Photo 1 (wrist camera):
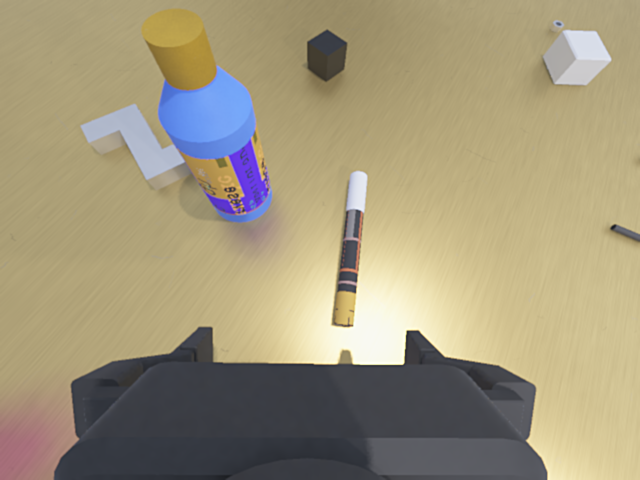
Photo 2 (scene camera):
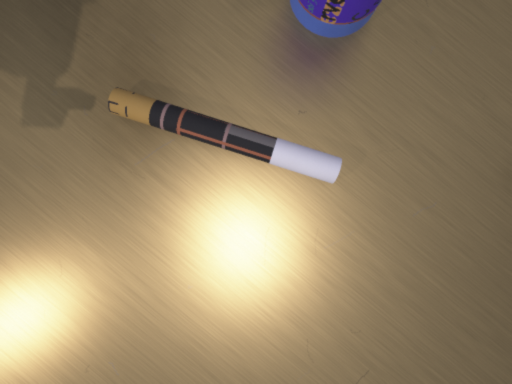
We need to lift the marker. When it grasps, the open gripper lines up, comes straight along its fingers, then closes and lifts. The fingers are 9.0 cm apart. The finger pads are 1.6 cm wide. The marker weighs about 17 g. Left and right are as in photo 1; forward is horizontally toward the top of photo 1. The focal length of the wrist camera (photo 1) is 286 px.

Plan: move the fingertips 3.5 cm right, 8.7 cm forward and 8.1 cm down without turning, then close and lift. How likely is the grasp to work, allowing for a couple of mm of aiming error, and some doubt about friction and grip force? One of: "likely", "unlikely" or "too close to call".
too close to call

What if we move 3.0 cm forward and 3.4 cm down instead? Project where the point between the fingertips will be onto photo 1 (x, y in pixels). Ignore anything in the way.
(310, 296)

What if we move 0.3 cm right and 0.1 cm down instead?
(315, 346)

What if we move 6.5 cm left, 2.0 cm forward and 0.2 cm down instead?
(178, 303)

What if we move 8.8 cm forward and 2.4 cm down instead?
(311, 207)

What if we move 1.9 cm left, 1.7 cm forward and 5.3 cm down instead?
(282, 321)

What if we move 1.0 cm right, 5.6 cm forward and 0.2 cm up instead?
(329, 236)

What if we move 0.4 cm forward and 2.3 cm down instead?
(309, 340)

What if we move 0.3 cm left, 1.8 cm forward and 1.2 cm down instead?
(304, 311)
